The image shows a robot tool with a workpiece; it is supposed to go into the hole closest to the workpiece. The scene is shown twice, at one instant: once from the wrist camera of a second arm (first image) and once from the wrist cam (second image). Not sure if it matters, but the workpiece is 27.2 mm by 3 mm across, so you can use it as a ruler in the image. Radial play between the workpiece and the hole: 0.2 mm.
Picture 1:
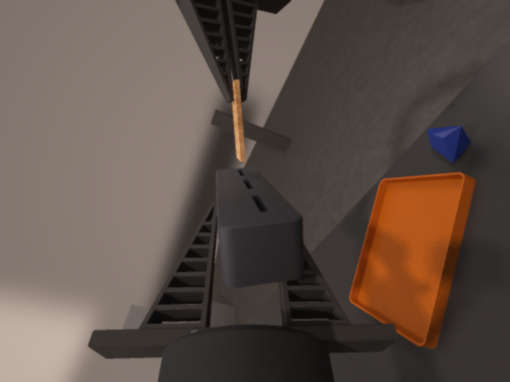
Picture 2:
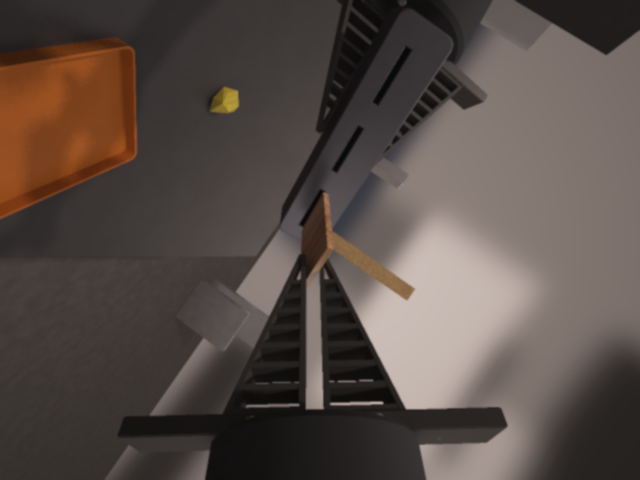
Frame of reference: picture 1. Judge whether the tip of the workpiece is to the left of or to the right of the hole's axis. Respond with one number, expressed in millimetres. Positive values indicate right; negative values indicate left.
0
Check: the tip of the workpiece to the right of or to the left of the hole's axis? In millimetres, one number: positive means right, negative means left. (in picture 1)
0
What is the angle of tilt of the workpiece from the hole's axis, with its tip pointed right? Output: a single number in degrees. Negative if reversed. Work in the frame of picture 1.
0
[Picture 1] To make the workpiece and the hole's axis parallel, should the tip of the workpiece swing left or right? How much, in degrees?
0°
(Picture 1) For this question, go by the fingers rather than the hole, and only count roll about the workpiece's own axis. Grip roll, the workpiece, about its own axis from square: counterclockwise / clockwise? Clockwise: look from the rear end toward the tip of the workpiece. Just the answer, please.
Clockwise
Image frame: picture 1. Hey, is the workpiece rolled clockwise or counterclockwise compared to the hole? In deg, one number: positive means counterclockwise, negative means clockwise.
1
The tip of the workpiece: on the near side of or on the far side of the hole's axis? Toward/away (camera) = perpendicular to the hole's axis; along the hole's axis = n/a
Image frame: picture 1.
Near side
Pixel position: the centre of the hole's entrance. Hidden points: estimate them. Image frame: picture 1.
(241, 172)
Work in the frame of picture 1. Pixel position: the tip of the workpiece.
(240, 159)
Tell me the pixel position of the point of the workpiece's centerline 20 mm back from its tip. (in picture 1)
(238, 129)
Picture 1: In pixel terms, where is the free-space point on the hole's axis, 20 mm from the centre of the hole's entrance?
(239, 144)
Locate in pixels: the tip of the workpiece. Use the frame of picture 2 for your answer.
(314, 212)
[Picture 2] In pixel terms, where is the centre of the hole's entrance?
(311, 209)
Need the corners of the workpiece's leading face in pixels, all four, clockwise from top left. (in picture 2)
(323, 192), (328, 194), (306, 231), (301, 229)
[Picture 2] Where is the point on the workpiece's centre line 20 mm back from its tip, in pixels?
(315, 232)
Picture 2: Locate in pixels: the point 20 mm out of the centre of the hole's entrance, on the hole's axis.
(311, 227)
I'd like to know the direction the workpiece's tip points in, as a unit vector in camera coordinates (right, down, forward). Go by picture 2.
[-0.03, -0.58, 0.82]
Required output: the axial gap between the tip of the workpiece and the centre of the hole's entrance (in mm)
10 mm
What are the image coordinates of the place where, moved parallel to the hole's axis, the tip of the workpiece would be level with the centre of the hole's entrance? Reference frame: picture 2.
(314, 204)
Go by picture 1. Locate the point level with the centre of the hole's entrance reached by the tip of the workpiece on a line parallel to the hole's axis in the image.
(241, 173)
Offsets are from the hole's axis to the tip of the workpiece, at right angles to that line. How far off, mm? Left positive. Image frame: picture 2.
-2 mm
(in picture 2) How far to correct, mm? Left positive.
2 mm
